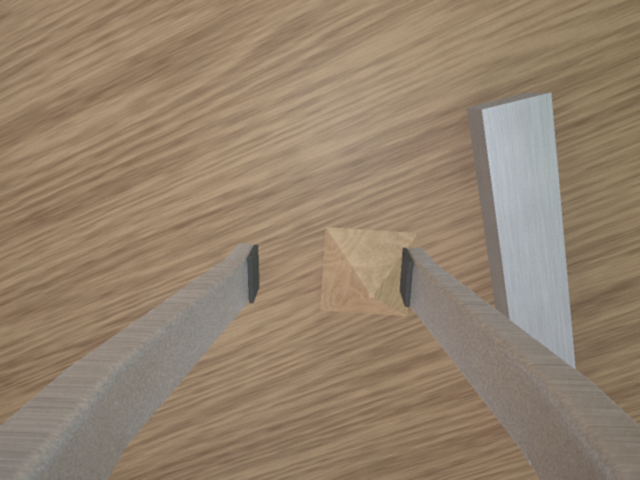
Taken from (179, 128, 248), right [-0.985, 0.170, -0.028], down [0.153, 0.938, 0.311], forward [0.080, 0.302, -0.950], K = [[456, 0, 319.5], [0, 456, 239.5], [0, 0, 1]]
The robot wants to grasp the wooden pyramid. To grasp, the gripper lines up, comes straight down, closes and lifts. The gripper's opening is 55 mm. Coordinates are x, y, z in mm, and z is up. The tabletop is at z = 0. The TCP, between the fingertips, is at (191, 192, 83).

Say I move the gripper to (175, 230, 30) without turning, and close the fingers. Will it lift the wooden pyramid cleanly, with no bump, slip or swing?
No.
